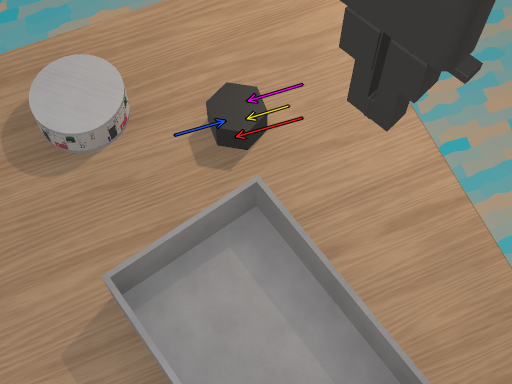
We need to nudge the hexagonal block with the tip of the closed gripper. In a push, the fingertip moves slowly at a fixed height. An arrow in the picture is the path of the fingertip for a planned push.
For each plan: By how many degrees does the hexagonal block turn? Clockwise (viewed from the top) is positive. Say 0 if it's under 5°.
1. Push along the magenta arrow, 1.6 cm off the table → -21
